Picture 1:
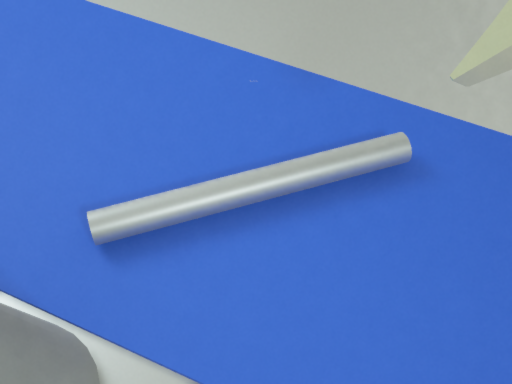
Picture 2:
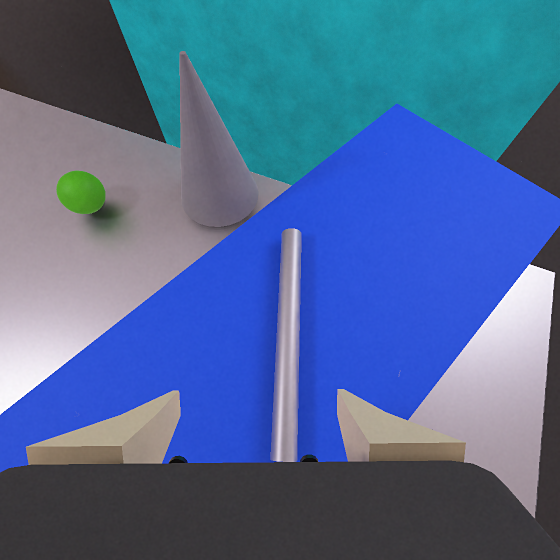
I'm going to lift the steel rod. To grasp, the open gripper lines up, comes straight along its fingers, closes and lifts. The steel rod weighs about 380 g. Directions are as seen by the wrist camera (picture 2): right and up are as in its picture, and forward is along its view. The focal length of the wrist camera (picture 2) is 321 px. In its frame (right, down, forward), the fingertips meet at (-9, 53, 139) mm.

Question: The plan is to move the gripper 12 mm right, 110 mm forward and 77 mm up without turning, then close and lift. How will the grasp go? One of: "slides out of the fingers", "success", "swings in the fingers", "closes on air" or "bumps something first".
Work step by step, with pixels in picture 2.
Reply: Open fingertips: (239, 249) and (327, 248)
Their height above the table: 44 mm
Way in: clear.
Between the pads: nothing. They close 28 mm short of it.
Answer: closes on air
